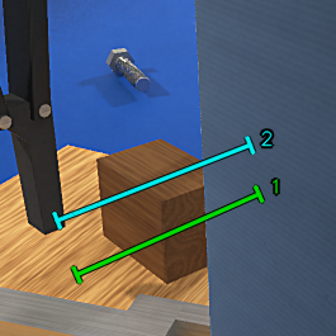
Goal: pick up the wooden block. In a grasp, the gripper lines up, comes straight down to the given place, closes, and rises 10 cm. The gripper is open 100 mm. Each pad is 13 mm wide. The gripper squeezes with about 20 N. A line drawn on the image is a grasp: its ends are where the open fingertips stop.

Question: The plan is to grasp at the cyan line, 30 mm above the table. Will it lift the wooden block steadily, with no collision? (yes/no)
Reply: yes
